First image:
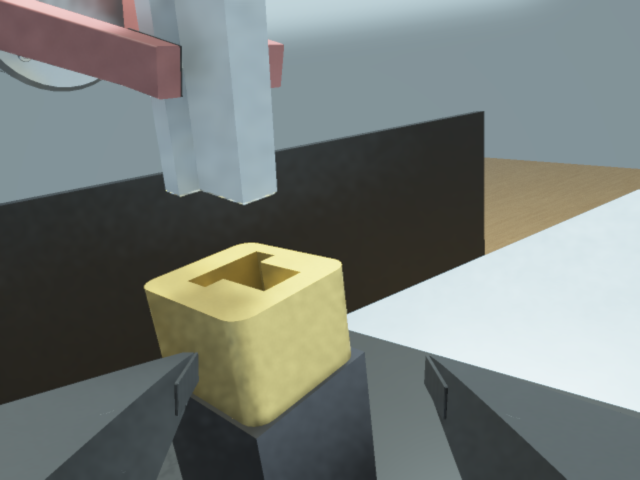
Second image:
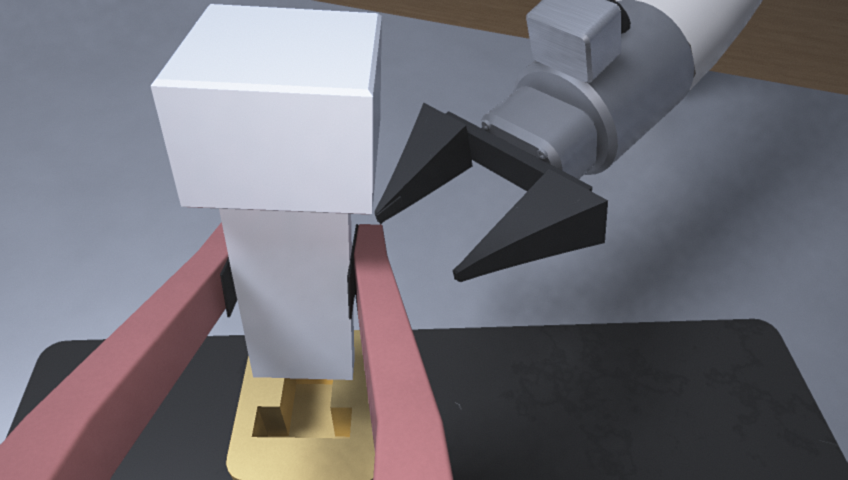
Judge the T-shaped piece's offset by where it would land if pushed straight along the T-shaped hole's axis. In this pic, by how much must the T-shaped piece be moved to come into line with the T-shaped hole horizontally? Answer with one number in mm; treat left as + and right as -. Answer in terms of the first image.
-2.3 mm
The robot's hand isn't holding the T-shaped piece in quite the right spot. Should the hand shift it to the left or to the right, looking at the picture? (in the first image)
It should shift it to the right.
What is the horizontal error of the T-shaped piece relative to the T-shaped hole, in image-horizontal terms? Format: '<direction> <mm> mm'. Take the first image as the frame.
left 2.3 mm
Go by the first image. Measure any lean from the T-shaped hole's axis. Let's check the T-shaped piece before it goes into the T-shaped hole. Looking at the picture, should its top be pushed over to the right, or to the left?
Left
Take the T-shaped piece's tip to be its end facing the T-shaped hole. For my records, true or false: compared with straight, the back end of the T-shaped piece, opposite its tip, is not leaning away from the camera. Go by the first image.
True
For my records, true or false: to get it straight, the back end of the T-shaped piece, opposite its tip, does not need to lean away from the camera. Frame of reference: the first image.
False
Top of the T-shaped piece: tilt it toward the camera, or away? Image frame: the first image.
Away
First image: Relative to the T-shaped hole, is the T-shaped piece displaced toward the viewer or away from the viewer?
Toward the viewer
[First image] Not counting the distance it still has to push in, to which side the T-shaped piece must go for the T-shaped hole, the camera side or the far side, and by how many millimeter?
To the far side, 3.9 mm.
